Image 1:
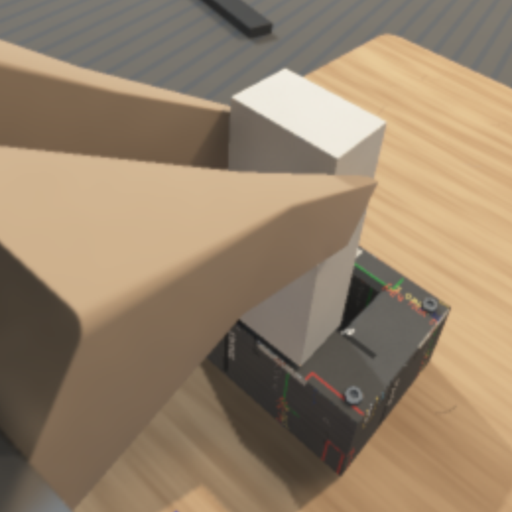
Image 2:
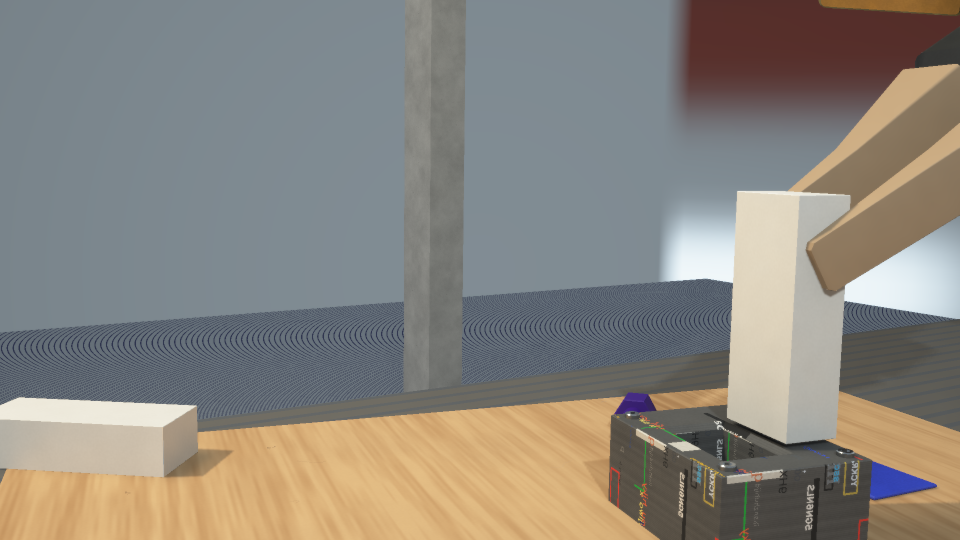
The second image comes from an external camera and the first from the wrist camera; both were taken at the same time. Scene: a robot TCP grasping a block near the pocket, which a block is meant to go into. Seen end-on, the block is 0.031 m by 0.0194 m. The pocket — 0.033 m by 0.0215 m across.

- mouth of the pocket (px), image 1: [323, 279]
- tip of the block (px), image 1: [281, 315]
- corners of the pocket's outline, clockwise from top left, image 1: [264, 270], [306, 236], [381, 288], [342, 328]
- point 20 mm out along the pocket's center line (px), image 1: [331, 238]
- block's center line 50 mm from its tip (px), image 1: [297, 196]
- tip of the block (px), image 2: [779, 428]
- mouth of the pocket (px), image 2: [724, 439]
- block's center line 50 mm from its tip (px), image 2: [787, 278]
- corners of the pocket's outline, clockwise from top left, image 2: [668, 428], [723, 423], [784, 452], [725, 458]
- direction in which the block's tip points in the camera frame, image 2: [-0.01, 0.99, 0.12]
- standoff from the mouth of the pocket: 2 mm
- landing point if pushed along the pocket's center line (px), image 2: [779, 433]
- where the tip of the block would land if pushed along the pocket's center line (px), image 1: [281, 319]
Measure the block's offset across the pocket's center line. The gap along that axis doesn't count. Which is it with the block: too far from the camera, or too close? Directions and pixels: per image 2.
Too far from the camera, 13 mm.
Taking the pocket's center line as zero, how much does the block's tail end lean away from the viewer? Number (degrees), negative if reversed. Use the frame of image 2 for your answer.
0
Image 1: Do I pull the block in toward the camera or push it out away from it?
Push it out away from the camera, 18 mm.
